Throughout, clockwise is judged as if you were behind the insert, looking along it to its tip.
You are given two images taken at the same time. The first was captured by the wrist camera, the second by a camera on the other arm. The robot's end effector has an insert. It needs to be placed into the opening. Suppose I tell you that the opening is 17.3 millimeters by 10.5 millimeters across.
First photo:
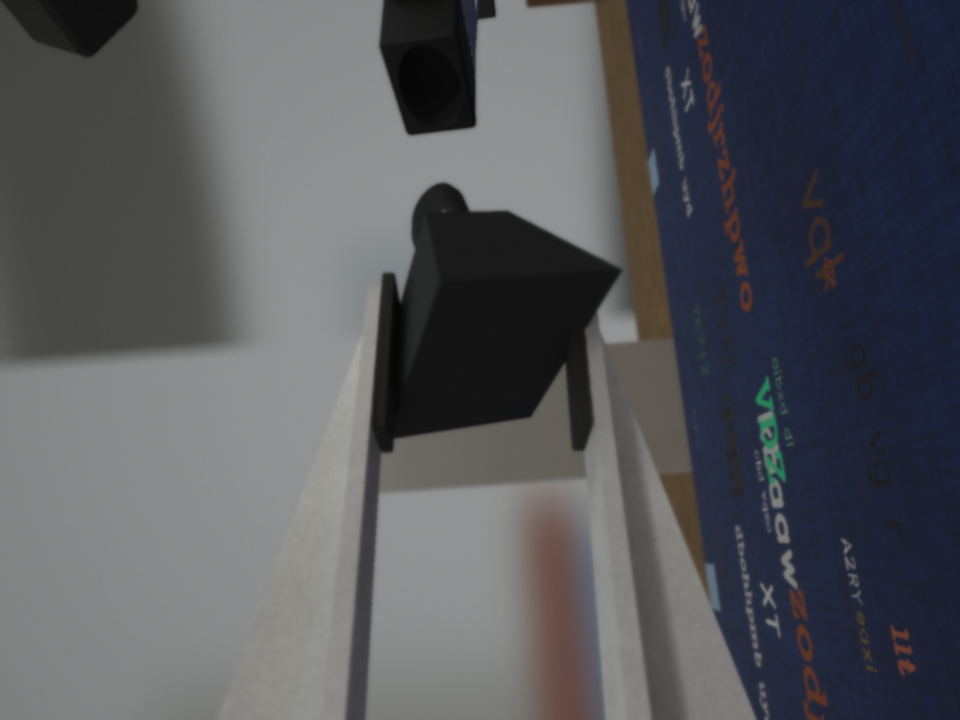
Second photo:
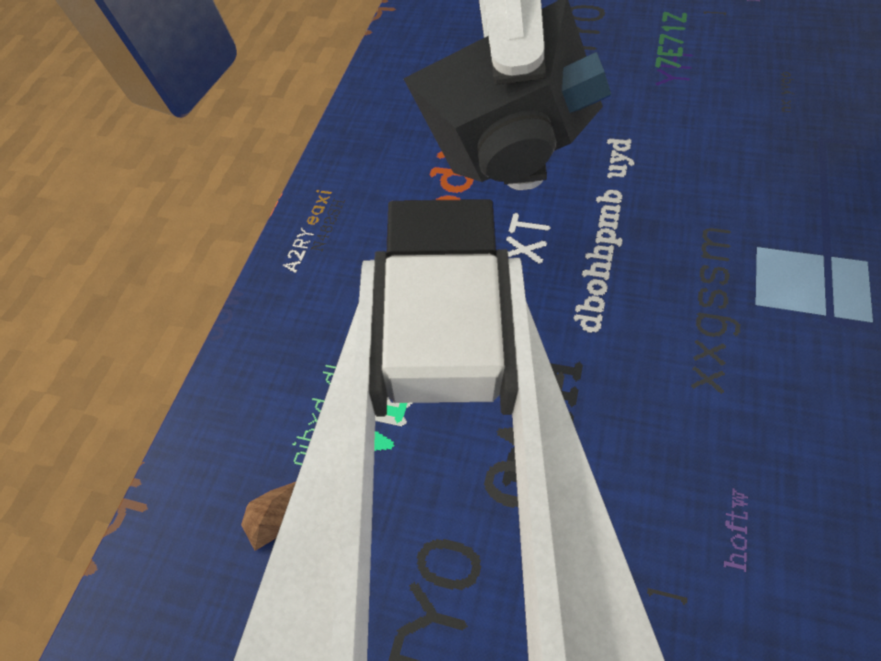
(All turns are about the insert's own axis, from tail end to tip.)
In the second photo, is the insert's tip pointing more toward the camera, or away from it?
Toward
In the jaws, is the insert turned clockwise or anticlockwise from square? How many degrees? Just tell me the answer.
Clockwise, 17°
